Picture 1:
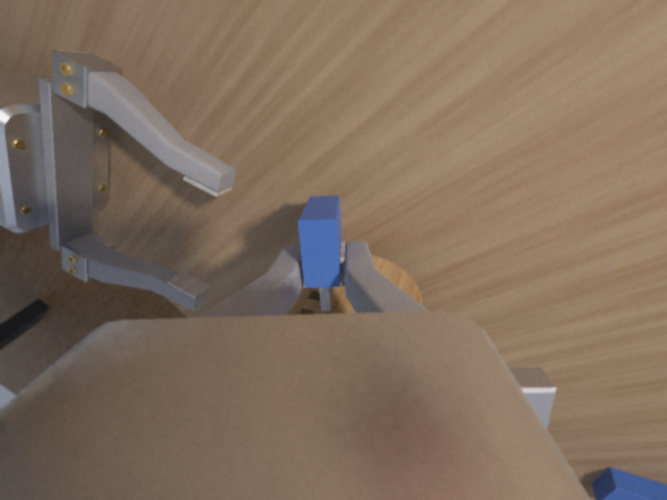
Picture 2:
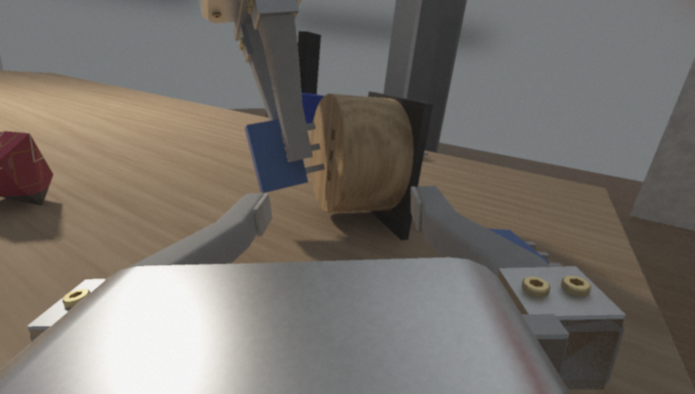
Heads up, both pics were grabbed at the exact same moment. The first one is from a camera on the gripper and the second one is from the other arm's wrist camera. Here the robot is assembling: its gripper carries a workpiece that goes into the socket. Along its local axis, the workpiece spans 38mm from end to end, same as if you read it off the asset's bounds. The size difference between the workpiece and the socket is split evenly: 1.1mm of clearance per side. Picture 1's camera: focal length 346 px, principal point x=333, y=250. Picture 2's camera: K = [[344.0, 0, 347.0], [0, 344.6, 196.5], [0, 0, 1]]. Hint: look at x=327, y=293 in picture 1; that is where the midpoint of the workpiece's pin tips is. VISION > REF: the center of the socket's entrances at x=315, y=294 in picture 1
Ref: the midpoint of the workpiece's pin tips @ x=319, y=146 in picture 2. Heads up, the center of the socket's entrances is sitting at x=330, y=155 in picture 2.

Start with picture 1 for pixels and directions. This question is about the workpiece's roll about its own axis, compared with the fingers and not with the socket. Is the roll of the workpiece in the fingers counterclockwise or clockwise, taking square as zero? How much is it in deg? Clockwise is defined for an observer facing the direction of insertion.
0.0°
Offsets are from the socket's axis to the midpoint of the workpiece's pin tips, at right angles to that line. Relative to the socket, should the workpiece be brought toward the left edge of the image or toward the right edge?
It should be brought toward the left edge.
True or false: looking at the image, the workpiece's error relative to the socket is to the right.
True
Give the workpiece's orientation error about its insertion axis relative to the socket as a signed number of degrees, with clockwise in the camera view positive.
-17.2°
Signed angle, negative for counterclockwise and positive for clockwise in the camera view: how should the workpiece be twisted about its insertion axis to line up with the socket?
17.2°
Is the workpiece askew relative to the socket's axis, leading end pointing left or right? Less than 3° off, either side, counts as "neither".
neither
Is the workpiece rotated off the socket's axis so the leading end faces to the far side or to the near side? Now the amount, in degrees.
near side, 12.7°
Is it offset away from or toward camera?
Toward
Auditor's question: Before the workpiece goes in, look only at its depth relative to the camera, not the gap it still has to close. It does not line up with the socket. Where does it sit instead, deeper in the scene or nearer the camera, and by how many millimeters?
Nearer the camera, 6.4 mm
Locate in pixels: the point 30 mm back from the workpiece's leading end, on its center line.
x=322, y=226
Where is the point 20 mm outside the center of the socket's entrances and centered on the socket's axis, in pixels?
x=311, y=258
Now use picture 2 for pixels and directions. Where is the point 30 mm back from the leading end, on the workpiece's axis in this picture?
x=268, y=156
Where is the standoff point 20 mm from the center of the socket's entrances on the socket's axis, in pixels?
x=296, y=155
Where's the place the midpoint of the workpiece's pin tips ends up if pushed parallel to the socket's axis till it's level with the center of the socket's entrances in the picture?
x=327, y=146
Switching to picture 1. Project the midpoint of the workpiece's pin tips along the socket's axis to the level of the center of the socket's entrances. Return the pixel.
x=328, y=302
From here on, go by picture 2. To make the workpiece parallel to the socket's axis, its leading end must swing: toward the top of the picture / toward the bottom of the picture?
down
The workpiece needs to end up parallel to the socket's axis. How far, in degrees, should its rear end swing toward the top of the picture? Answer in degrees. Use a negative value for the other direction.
12.8
